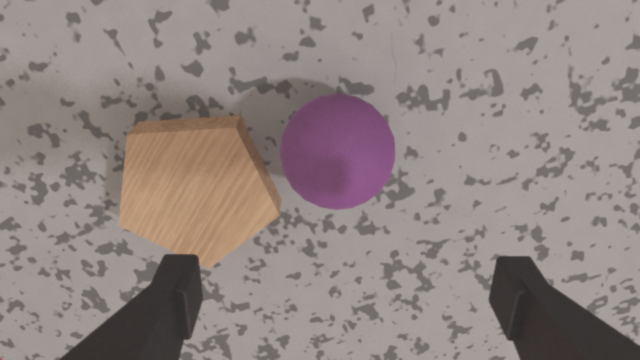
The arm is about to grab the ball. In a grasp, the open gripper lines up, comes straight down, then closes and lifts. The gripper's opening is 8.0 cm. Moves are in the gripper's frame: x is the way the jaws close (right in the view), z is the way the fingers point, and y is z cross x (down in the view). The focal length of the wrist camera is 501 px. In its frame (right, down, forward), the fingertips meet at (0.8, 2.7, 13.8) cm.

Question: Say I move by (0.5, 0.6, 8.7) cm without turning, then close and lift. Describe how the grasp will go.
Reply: It's held firmly, and lifts cleanly.

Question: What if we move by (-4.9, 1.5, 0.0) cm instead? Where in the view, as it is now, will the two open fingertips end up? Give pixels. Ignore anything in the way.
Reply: (35, 320) and (315, 321)

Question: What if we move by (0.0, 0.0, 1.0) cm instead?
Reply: (208, 256) and (480, 257)
